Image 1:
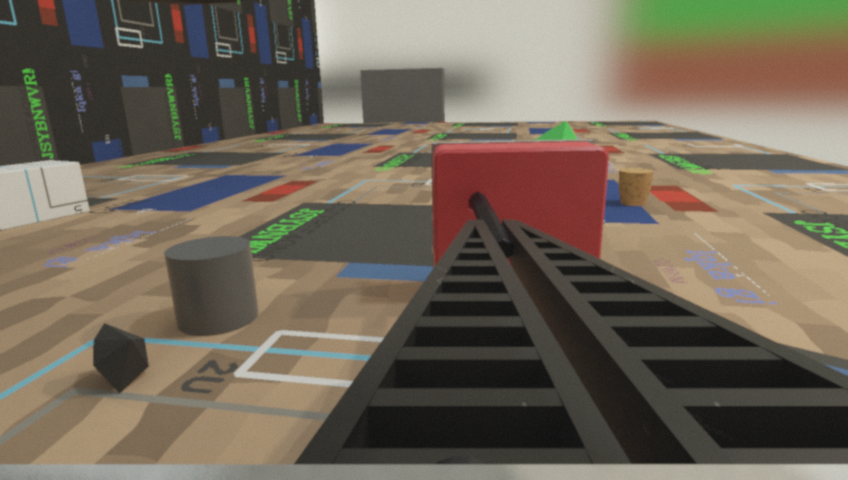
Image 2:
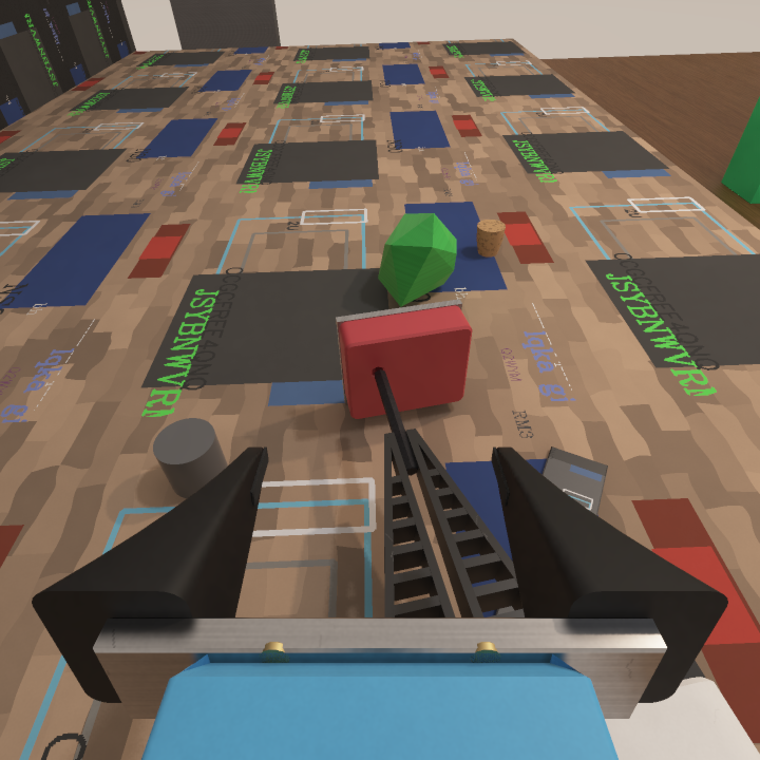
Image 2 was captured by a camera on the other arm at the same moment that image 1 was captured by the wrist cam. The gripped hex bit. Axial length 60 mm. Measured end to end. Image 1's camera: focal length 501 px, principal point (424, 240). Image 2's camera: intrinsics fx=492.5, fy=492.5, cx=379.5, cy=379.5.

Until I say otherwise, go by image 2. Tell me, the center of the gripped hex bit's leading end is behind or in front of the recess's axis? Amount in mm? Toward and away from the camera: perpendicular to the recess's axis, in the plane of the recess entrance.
In front, 2 mm

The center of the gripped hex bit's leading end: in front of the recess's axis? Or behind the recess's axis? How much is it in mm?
In front, 2 mm
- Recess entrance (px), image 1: (476, 203)
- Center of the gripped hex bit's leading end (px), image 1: (477, 199)
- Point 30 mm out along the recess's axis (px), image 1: (485, 224)
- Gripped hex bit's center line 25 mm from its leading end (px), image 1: (485, 215)
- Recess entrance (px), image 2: (378, 372)
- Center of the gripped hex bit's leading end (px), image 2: (379, 373)
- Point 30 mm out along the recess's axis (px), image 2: (391, 415)
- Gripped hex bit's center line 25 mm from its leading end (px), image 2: (391, 409)
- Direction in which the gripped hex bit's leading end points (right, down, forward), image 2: [-0.21, -0.66, 0.72]
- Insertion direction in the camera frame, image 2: [-0.21, -0.66, 0.72]
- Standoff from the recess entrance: 4 mm
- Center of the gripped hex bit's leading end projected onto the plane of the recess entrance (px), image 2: (378, 368)
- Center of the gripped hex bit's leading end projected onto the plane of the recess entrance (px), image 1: (476, 197)

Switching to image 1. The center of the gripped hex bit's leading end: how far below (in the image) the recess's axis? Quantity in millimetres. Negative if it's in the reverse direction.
-2

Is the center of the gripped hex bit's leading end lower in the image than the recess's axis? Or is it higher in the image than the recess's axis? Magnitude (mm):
Higher, 2 mm
